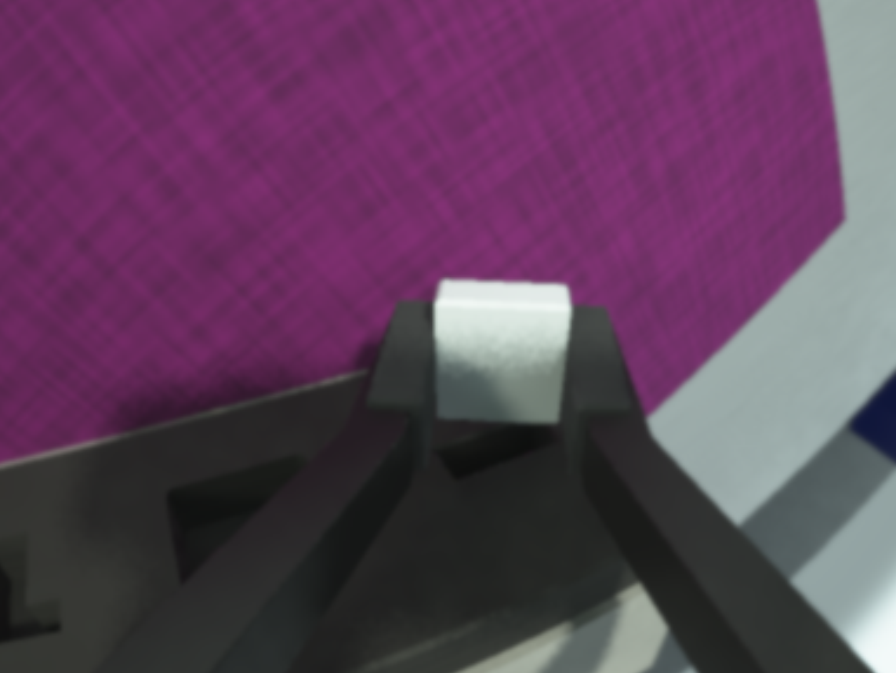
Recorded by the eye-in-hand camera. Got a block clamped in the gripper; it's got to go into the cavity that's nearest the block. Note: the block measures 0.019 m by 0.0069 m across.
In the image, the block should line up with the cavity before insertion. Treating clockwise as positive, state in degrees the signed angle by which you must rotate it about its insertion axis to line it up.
-30°
